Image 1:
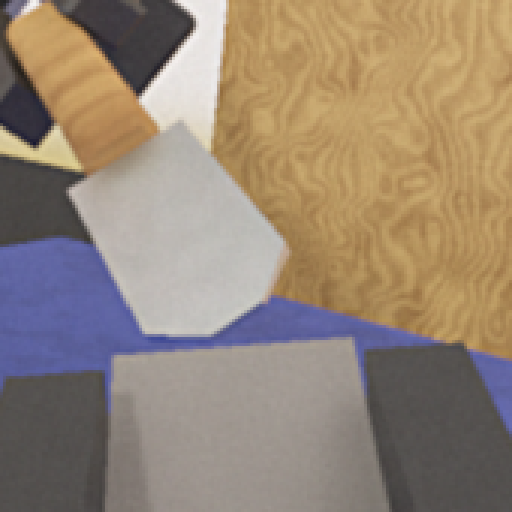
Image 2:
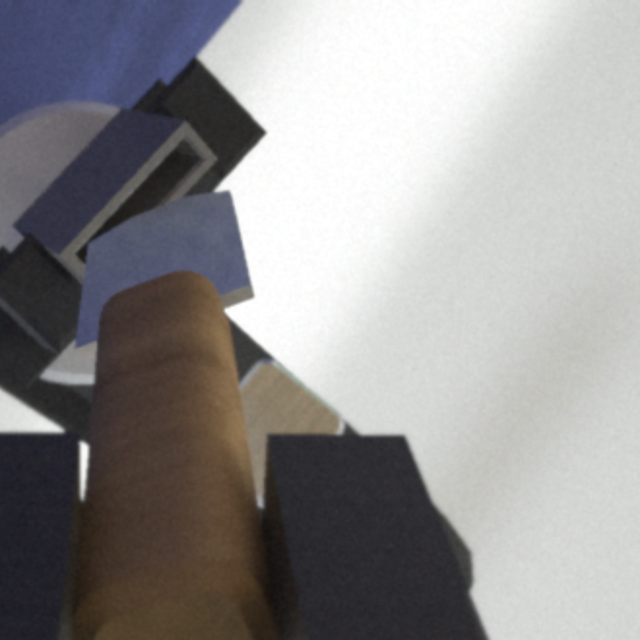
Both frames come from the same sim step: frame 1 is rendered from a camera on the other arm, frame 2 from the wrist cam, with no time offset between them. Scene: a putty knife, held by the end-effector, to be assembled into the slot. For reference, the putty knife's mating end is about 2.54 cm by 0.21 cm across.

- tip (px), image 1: (237, 320)
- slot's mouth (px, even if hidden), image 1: (235, 371)
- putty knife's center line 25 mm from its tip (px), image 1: (182, 239)
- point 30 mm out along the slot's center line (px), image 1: (224, 234)
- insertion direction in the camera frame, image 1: [0.04, 0.49, -0.87]
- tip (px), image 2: (160, 209)
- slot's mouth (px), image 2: (139, 206)
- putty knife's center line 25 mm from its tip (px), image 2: (162, 252)
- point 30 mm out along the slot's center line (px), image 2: (197, 230)
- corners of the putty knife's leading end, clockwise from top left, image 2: (134, 216), (184, 196), (186, 202), (136, 221)
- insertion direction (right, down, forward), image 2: [-0.32, -0.36, 0.87]
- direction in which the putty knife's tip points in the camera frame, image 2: [-0.01, -0.50, 0.87]
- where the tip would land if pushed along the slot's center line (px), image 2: (142, 202)
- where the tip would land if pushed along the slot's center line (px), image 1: (241, 372)

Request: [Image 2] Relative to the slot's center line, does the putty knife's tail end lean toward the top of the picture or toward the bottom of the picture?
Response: down

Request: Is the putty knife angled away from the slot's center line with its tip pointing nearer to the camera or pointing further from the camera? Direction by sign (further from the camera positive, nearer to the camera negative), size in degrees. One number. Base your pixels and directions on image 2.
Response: 14.4

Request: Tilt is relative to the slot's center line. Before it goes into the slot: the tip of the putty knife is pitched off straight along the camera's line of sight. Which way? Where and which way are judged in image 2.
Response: Away from the lens

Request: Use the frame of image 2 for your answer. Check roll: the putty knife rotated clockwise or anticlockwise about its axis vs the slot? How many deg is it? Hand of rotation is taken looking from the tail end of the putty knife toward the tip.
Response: 21.0° clockwise

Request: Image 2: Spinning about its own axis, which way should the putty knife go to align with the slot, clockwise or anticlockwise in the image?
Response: It should go anticlockwise.

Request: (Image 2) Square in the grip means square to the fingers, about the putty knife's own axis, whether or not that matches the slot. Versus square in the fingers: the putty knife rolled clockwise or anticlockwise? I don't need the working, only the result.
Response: anticlockwise

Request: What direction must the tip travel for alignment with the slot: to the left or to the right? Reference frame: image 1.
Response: left

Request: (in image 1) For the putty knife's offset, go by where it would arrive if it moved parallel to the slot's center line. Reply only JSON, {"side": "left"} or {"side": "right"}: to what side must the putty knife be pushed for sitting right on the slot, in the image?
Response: {"side": "left"}
